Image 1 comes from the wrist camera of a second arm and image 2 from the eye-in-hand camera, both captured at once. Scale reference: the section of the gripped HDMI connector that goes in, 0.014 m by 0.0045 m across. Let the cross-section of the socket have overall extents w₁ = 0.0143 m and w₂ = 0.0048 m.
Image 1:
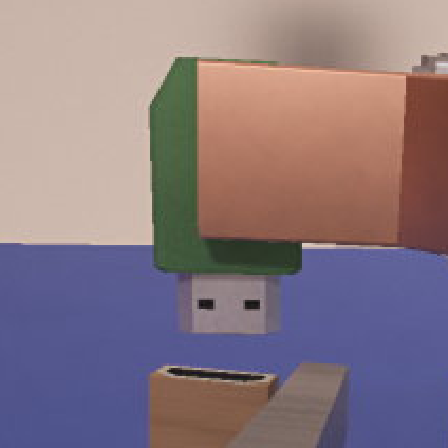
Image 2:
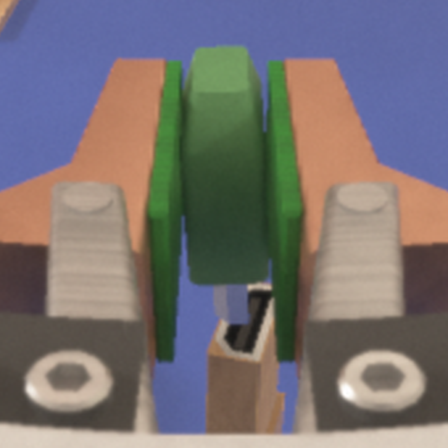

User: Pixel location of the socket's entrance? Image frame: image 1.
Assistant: (214, 375)
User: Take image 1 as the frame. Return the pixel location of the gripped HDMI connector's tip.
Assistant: (229, 330)
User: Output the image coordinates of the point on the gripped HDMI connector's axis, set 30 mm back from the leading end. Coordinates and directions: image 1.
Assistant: (227, 106)
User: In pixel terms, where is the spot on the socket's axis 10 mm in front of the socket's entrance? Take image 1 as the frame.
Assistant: (216, 306)
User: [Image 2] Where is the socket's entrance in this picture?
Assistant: (247, 318)
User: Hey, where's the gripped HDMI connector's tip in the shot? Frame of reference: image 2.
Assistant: (231, 292)
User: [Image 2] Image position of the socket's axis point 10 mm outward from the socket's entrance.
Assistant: (250, 268)
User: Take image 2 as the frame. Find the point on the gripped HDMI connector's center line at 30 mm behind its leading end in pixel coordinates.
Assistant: (222, 108)
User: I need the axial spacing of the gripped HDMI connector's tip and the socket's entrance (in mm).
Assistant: 7.1 mm
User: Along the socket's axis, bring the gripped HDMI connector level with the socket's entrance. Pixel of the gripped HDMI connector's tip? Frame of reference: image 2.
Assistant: (230, 327)
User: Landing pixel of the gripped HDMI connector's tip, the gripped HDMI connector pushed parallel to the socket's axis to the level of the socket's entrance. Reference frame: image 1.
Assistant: (228, 380)
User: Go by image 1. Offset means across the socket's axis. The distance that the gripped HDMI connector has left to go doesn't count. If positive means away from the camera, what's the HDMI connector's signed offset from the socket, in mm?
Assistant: -2.6 mm
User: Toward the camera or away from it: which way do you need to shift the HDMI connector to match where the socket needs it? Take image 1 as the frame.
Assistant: Away
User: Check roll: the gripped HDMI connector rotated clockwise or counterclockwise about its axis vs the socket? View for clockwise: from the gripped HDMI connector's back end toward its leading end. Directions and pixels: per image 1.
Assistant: counterclockwise
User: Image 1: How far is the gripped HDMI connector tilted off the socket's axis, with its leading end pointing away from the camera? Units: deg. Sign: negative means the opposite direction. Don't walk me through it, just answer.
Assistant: 3
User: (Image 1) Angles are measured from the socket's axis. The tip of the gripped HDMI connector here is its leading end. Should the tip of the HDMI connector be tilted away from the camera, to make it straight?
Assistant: No
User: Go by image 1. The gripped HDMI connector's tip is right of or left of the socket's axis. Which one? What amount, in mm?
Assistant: right, 1.9 mm
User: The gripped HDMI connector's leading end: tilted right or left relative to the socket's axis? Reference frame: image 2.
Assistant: right
